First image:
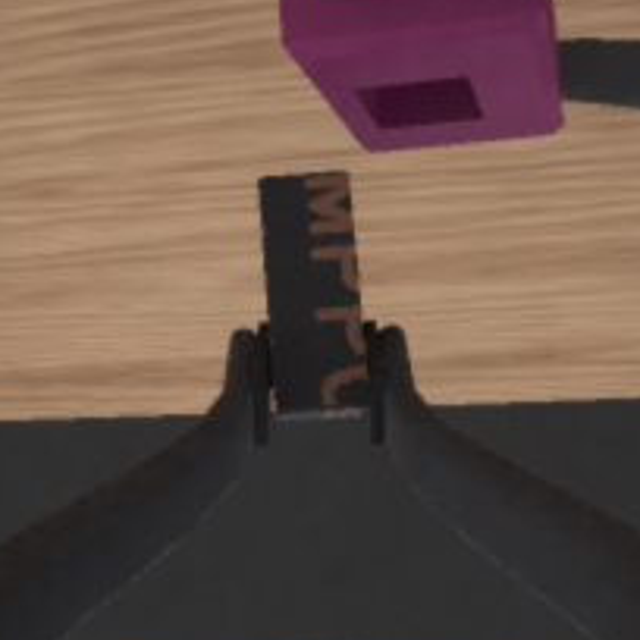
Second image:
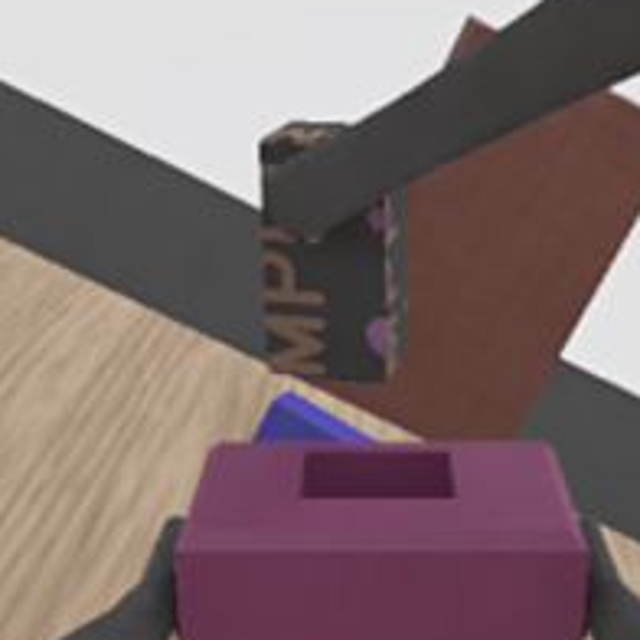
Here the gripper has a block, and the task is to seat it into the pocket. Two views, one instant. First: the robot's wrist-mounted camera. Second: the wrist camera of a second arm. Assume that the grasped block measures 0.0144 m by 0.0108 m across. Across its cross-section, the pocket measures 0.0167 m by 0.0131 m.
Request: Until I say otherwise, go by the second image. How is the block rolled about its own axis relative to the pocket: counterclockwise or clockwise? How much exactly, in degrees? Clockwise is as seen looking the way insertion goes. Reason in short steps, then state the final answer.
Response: Across its tip, its midline runs from (286, 360) to (392, 369)
Matched to the pocket, that would run from (284, 364) to (394, 364)
So it's rolled about 14° clockwise
Final answer: clockwise, 14°

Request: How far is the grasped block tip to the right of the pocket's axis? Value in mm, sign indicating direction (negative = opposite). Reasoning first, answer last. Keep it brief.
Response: Tip at (339, 364), pocket at (377, 474)
Gap along the axis ≈ 7.5 mm
Pushed straight in, it lands at (339, 423)
Its miss has a component of 37.2 px left
Scale that way ≈ 8.61 px/mm
Offset = 37.2 / 8.61 = 4.3 mm
Final answer: -4.3

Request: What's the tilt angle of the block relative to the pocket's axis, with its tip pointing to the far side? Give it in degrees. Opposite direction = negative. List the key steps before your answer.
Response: If it were straight, the block would be seen about 72° from end-on
It's seen about 69° from end-on
Its tail end leans 72 - 69 = 3° to the near side, so its tip points to the far side
Final answer: 3

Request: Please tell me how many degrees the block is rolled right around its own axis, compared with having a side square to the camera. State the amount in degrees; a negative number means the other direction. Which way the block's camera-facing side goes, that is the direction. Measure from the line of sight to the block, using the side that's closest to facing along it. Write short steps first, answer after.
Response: Across its tip, its midline runs from (286, 360) to (392, 369)
Square to the camera, that would run from (284, 365) to (394, 363)
So it's rolled about 16° left
Final answer: -16

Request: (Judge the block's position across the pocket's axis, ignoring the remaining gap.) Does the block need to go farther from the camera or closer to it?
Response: Closer to the camera, by 15.9 mm.

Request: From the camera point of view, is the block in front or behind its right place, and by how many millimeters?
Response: Behind, 15.9 mm

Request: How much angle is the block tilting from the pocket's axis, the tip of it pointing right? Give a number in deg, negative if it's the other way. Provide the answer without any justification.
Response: 0
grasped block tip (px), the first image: (303, 187)
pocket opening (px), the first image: (421, 104)
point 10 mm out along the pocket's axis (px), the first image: (425, 187)
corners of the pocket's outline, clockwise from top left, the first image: (351, 89), (468, 76), (484, 118), (380, 129)
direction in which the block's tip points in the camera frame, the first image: [-0.08, -0.97, 0.23]
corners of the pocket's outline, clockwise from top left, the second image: (305, 451), (450, 451), (456, 498), (298, 498)
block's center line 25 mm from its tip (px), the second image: (335, 155)
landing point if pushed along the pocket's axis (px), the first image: (301, 129)

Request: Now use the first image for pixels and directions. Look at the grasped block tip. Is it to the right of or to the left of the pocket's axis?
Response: left

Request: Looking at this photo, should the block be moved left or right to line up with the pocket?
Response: It should be moved right.

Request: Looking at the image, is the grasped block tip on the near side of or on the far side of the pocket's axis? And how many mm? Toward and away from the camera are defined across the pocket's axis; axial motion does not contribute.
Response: far side, 7.6 mm
